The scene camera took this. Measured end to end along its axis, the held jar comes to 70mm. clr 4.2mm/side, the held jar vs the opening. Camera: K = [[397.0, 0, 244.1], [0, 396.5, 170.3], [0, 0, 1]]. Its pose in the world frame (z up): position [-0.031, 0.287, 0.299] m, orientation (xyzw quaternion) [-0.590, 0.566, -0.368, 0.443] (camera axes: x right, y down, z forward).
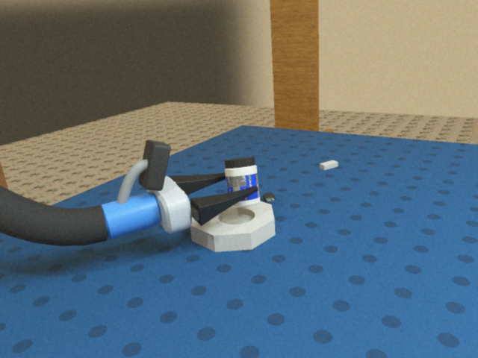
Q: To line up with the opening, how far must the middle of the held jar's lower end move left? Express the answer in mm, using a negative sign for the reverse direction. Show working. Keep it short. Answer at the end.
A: Lower end at (244, 204), opening at (236, 215)
Gap along the axis ≈ 19.1 mm
Pushed straight in, it lands at (245, 215)
Its miss has a component of 8.7 px right
Scale that way ≈ 0.64 px/mm
Offset = 8.7 / 0.64 = 13.6 mm
=> 13.6
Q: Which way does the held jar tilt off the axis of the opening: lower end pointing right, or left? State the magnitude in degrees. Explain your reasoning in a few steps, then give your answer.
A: Lower end at (244, 204)
50 mm back along its center line: (241, 171)
If it were straight, that would be at (242, 173)
The difference has a component of 1.1 px left
At about 0.66 px/mm, that's 1.1 / 0.66 = 1.7 mm
Its back end leans asin(1.7 / 50) = 2° that way, so its lower end points right
=> right, 2 degrees
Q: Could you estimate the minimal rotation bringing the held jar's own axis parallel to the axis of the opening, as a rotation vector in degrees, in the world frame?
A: [4, -14, 0]
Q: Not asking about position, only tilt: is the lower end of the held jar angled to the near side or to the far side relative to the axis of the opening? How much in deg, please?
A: near side, 15 degrees
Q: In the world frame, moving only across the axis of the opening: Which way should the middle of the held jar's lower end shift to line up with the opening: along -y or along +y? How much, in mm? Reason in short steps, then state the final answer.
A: Move right ≈ -13.6 mm, along [0.13, -0.99, 0.00]
Move to the far side ≈ -0.3 mm, along [0.99, 0.13, 0.00]
y: -13.6 × -0.99 + -0.3 × 0.13 = 13.4 mm
=> +y, 13.4 mm
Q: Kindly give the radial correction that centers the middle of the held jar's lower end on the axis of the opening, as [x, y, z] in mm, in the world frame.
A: [-2.1, 13.4, 0.0]
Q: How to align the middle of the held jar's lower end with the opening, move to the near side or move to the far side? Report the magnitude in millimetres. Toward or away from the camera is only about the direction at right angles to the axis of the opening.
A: Hard to tell from this view: probably between 12.0 mm to the near side and 3.0 mm to the far side. I'd look again from closer, or from another side.
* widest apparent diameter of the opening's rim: 37 px
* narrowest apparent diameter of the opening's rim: 16 px
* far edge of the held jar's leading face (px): (244, 201)
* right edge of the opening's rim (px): (254, 214)
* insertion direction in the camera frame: [0.07, 0.94, 0.34]
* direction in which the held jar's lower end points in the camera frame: [0.11, 0.99, 0.09]
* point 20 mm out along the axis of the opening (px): (235, 204)
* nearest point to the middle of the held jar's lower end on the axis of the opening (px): (235, 204)
